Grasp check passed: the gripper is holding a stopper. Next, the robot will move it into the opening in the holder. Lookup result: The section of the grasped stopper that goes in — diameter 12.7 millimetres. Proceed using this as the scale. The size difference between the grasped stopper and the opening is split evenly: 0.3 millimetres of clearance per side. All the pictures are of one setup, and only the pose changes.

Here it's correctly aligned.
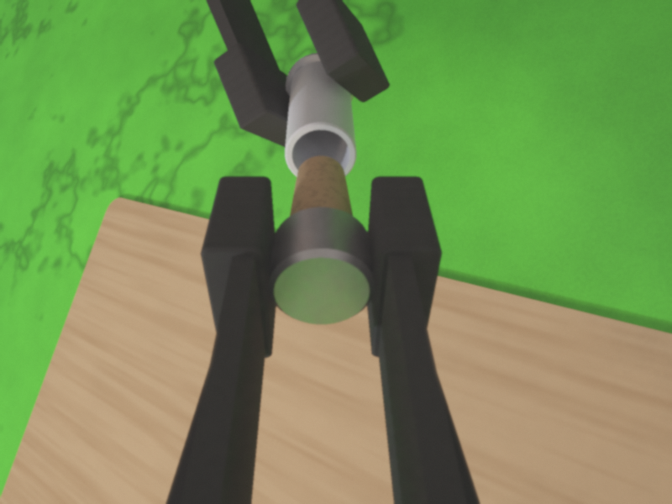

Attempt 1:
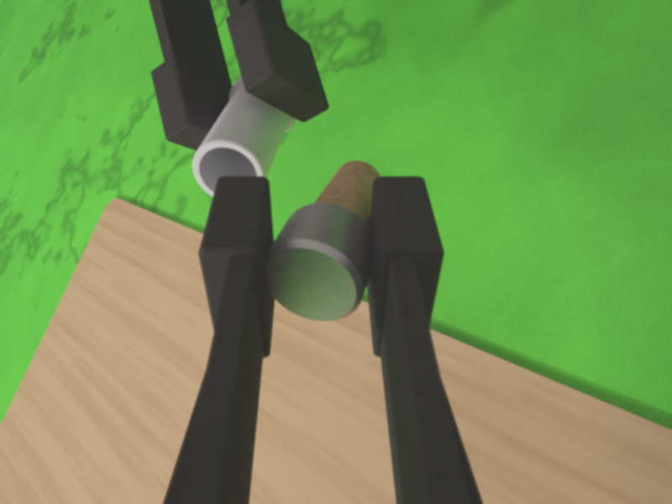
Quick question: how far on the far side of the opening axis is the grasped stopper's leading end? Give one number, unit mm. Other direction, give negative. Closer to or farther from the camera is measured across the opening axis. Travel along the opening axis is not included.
-10.1

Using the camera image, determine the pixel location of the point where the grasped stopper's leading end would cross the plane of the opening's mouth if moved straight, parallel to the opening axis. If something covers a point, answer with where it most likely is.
(359, 179)

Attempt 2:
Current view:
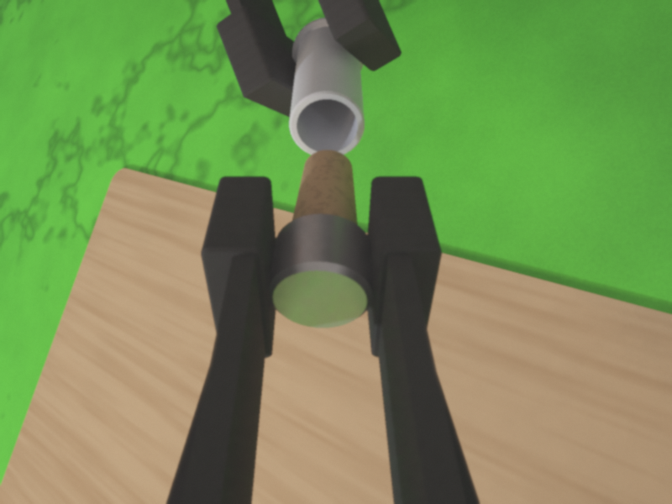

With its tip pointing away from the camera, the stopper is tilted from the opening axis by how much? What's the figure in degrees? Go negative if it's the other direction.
-4

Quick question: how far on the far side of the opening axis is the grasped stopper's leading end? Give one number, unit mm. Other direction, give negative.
+5.5

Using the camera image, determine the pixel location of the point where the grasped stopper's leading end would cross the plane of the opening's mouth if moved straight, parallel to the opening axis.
(328, 148)

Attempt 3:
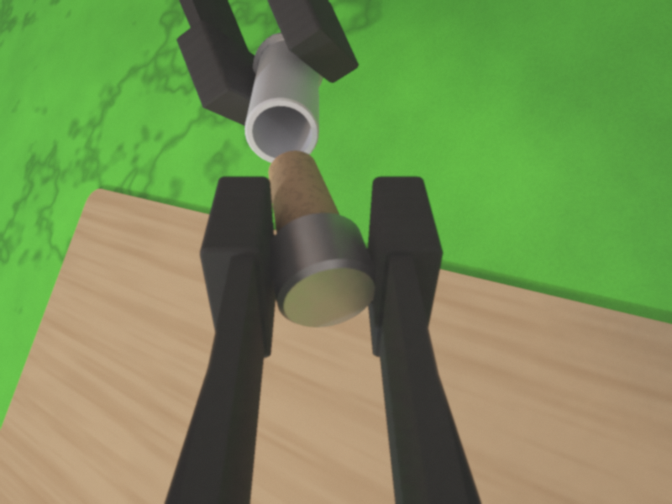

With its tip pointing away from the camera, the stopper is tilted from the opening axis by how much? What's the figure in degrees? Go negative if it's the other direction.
-5

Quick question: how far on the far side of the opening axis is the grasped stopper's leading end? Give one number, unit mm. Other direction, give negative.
+3.1

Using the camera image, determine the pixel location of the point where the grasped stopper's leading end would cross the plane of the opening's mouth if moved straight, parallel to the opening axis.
(294, 147)

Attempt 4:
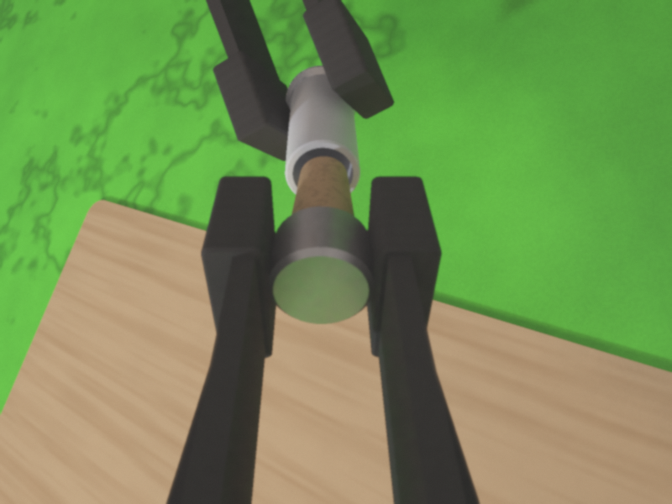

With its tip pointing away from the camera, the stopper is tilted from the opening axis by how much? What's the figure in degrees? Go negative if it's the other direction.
0

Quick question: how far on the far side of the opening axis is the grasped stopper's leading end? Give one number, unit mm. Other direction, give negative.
+0.1

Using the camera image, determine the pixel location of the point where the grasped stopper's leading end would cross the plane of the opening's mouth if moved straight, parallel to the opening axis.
(323, 174)

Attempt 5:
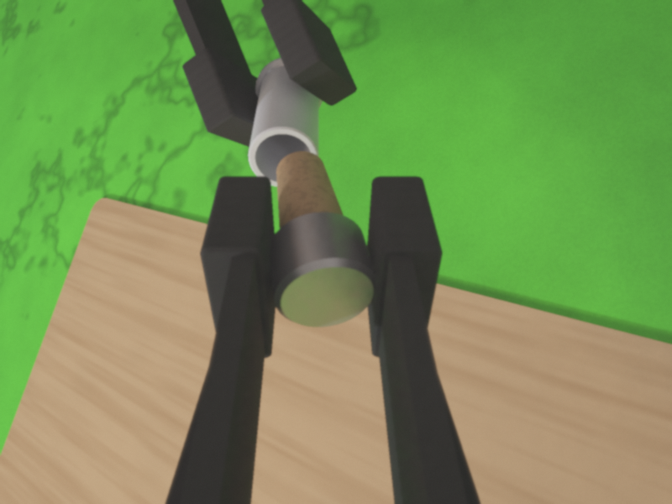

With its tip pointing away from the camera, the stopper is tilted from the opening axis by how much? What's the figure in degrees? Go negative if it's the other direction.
-4

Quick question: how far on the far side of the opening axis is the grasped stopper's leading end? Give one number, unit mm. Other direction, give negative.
-4.1

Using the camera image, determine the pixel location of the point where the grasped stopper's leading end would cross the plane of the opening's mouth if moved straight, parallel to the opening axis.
(301, 145)
